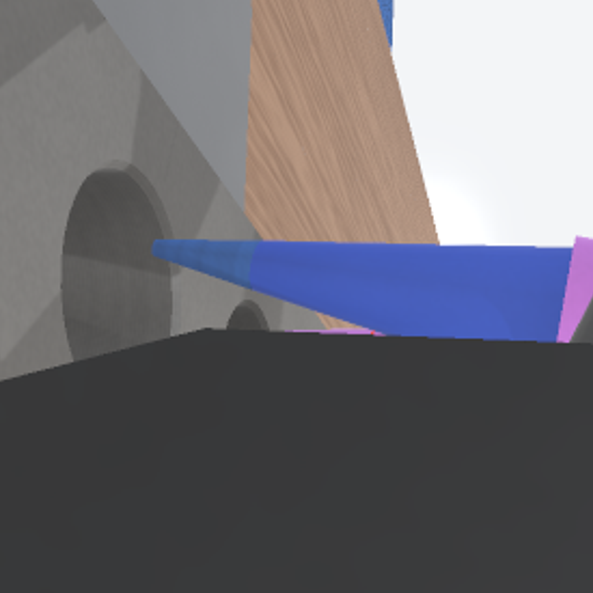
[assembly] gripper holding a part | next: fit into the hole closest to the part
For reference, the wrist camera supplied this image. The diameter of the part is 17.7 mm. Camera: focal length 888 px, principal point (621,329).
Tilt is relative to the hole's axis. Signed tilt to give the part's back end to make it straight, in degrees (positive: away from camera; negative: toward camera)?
+3°
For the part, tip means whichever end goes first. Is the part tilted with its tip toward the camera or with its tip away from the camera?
It's tilted 3° with its tip away from the camera.
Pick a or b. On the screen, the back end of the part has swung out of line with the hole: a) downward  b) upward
a
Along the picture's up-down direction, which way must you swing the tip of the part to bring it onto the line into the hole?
Downward
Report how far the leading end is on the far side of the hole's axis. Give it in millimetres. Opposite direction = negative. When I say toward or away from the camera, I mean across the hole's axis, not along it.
-1
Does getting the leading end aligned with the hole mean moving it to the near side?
No
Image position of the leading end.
(156,247)
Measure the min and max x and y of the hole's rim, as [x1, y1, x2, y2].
[66, 168, 178, 413]
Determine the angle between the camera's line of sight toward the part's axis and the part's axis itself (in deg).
66
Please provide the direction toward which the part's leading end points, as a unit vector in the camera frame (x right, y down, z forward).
[-0.98, -0.17, -0.06]
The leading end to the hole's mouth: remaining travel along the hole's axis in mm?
3 mm
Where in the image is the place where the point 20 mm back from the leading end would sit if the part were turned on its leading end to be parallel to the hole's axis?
(356,245)
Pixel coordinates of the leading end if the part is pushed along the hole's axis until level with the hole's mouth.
(121,248)
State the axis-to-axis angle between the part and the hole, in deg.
11
